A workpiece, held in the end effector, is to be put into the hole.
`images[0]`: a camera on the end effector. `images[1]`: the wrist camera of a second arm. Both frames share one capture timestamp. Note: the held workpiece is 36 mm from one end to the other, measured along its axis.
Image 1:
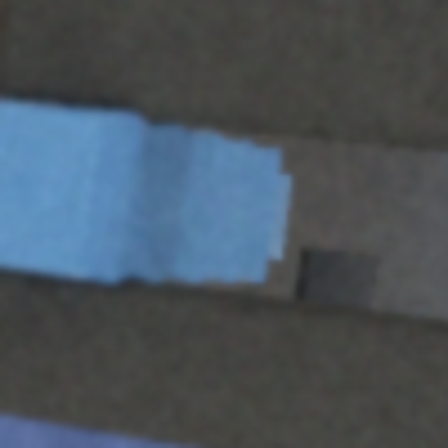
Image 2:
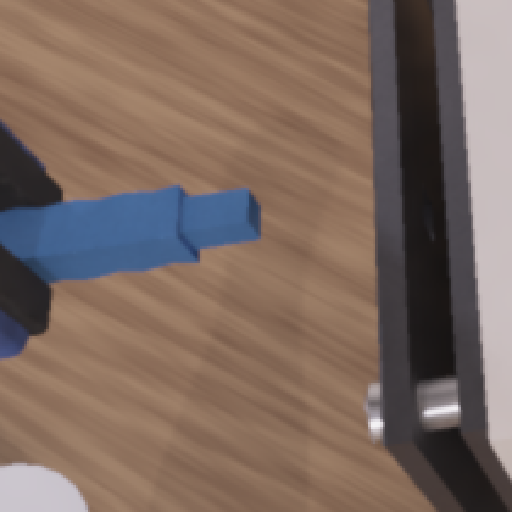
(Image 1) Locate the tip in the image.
(249, 213)
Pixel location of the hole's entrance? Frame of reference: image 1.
(333, 293)
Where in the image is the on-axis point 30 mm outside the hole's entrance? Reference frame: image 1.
(203, 296)
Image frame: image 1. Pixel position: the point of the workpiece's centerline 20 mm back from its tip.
(140, 200)
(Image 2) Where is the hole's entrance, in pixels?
(402, 217)
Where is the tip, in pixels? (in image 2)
(254, 213)
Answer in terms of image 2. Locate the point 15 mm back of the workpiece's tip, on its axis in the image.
(124, 233)
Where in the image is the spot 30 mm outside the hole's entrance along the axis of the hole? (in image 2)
(138, 257)
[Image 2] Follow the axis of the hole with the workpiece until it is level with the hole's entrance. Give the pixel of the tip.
(403, 191)
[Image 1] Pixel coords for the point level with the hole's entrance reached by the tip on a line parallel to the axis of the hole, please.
(319, 221)
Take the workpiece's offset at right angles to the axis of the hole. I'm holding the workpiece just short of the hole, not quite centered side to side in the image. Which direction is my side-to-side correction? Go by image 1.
Rightward.
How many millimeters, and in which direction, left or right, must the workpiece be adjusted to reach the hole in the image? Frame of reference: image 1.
0.8 mm, right
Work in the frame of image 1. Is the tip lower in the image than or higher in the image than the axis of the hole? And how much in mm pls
4.7 mm higher
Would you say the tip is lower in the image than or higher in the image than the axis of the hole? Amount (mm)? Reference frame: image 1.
4.7 mm higher
